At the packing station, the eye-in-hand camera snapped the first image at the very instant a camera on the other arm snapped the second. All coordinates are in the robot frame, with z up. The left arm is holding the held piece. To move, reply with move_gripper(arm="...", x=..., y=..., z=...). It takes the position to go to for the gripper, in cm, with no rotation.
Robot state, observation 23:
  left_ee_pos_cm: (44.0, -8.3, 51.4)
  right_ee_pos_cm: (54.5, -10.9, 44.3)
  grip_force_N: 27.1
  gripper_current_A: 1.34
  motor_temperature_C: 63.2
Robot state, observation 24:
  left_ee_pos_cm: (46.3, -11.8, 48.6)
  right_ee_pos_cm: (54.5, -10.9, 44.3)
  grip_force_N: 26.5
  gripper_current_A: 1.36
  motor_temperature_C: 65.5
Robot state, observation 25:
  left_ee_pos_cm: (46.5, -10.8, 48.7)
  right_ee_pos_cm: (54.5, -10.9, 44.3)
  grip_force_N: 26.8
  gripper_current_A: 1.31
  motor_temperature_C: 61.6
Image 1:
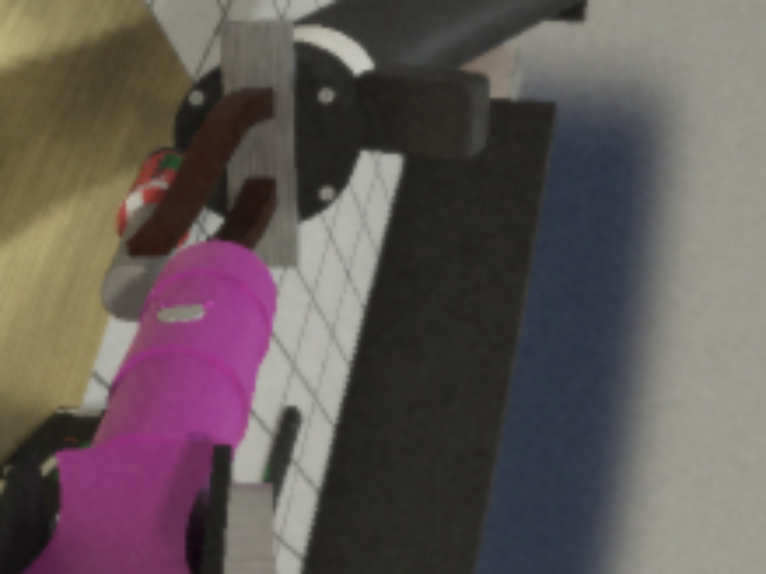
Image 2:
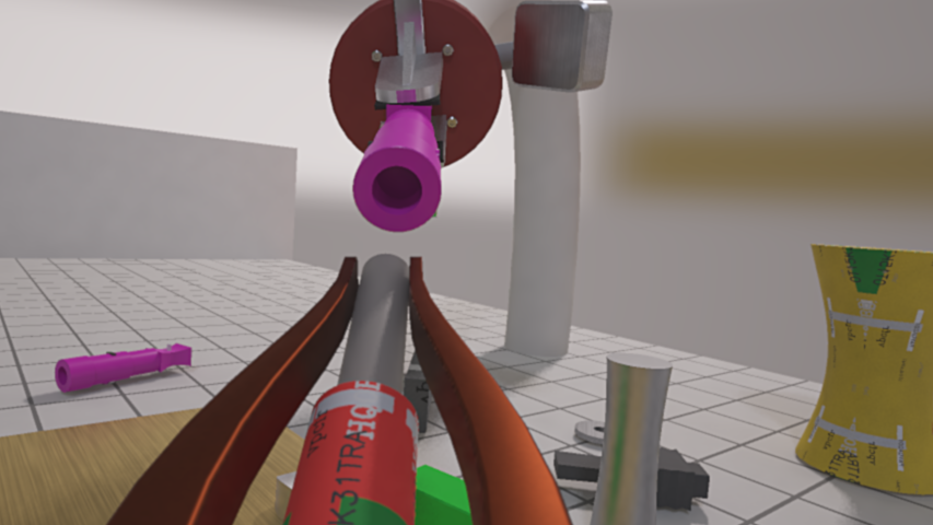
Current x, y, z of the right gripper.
(54.5, -10.9, 44.3)
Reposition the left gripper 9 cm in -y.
move_gripper(arm="left", x=46.5, y=-19.8, z=48.7)
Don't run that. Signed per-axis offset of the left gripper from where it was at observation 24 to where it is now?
(0.2, 1.0, 0.1)
